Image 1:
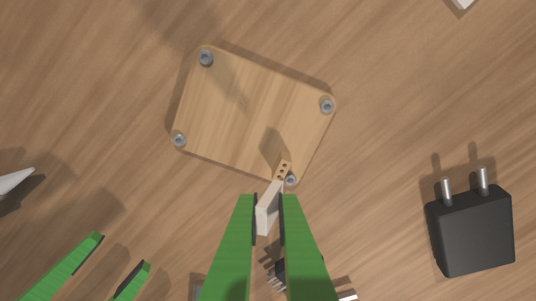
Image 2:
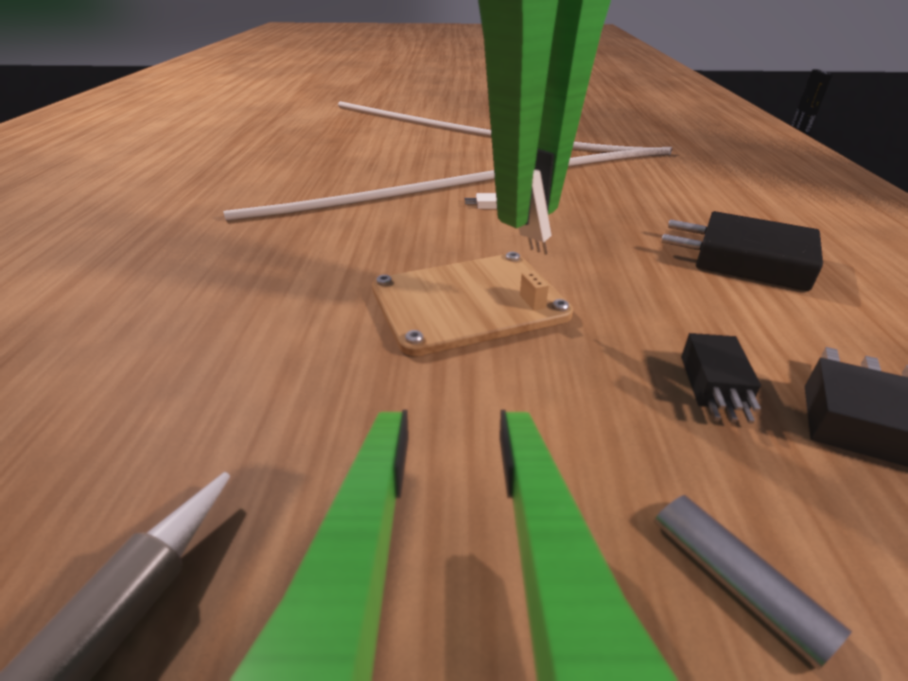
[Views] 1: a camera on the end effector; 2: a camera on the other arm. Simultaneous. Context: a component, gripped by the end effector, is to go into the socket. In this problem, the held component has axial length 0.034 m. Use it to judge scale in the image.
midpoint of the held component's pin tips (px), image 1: (281, 185)
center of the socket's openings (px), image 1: (281, 171)
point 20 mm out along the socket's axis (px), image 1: (283, 192)
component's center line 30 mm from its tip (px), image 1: (263, 217)
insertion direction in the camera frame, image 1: [0.00, -0.41, 0.91]
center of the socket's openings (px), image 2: (534, 279)
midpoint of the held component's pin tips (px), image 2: (538, 251)
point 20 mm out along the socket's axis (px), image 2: (540, 232)
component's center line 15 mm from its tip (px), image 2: (531, 218)
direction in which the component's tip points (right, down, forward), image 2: [0.27, 0.70, 0.66]
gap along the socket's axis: 1.26 cm
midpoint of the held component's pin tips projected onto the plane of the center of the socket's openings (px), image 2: (535, 280)
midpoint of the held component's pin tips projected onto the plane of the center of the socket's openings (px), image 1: (280, 172)
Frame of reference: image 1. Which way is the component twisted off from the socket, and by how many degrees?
Counterclockwise, 22°
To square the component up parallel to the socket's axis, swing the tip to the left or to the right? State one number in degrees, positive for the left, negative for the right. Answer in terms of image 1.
15
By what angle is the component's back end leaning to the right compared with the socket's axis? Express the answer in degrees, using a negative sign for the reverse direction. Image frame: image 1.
-15
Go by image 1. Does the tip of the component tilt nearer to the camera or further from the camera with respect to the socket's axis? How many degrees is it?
further, 8 deg
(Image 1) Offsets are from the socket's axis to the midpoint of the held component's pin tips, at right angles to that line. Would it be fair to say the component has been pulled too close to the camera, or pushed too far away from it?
pushed
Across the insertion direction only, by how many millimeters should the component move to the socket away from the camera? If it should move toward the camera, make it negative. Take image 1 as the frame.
-0.7 mm
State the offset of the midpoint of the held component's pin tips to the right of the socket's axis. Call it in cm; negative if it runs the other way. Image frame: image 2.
0.03
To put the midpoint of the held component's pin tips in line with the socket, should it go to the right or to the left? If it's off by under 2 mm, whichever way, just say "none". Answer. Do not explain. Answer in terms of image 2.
none
